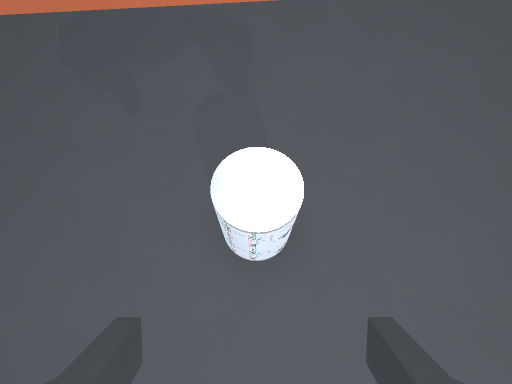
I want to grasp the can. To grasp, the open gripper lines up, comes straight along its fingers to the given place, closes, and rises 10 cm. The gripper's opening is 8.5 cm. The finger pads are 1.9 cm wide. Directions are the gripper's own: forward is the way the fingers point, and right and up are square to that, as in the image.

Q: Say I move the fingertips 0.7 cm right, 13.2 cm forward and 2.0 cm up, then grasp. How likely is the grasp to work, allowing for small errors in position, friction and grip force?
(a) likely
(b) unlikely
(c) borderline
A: c

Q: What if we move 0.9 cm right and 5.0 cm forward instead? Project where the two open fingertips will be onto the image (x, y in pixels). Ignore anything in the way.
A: (192, 285) and (348, 285)

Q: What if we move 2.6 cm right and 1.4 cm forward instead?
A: (215, 321) and (415, 321)

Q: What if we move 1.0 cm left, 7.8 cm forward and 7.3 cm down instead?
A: (175, 374) and (303, 374)

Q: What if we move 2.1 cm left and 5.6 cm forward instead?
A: (141, 281) and (292, 281)

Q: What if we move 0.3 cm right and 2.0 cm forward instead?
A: (165, 313) and (357, 314)

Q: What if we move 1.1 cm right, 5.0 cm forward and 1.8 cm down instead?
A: (197, 316) and (351, 316)
